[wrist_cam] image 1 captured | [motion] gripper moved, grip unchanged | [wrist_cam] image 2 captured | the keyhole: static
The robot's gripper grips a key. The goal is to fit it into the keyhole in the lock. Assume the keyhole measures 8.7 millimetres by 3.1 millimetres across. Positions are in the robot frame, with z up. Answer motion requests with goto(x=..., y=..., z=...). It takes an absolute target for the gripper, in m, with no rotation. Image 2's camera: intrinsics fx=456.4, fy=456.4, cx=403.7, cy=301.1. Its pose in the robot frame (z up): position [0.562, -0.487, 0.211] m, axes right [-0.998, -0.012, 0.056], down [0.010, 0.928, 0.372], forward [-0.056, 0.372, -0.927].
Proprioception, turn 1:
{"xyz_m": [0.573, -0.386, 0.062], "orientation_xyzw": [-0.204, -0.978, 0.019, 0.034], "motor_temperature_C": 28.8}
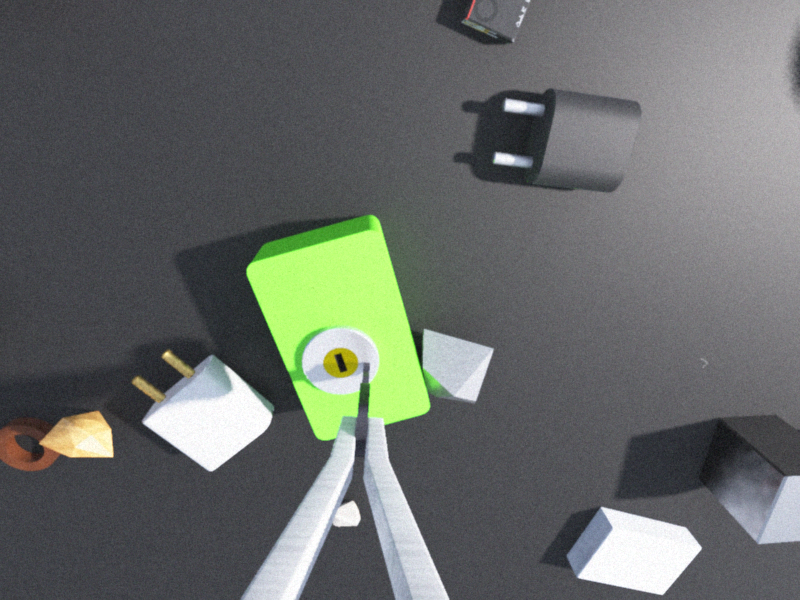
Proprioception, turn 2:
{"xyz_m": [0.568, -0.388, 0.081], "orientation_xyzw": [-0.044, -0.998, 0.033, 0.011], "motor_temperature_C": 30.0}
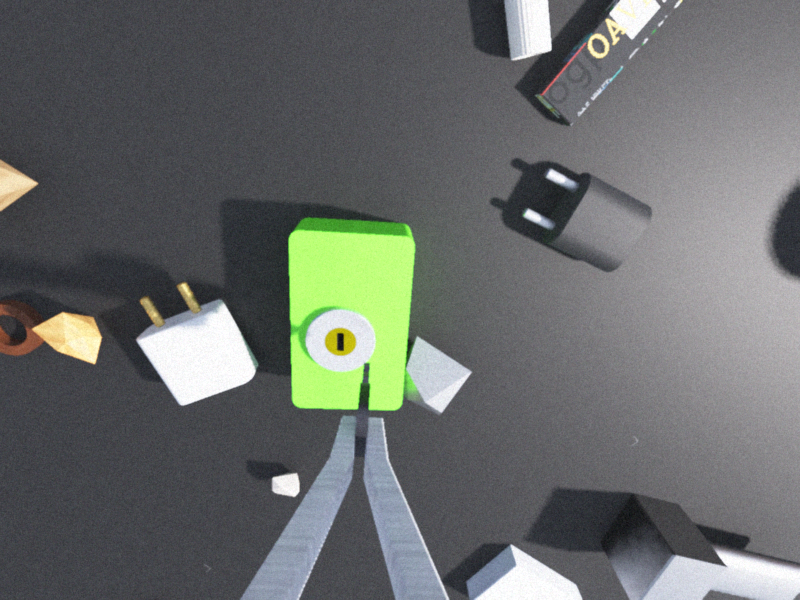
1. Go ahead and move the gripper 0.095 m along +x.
goto(x=0.663, y=-0.388, z=0.081)

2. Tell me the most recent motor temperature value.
30.0 C

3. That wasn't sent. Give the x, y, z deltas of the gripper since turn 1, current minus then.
[-0.005, -0.002, 0.019]
